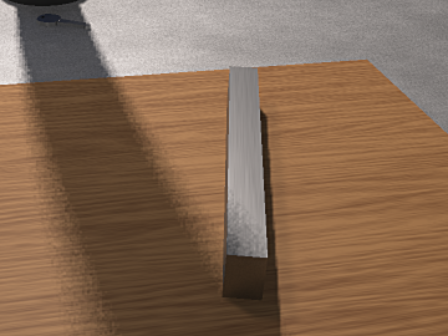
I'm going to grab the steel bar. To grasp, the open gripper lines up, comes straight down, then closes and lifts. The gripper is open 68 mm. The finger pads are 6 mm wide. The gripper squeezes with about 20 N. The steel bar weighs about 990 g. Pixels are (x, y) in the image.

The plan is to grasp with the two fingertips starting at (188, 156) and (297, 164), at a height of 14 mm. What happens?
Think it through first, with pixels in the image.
Way in: clear.
The fingers overlap it by 13 mm from their tips.
Width at the pads: 19 mm
Once gripped, the pads press on it head-on.
Weight: about 990 g
Center of mass: (243, 162), 1 mm horizontally from the middle of where it's gripped
The pads can hold that.
Answer: It's held firmly, and lifts cleanly.
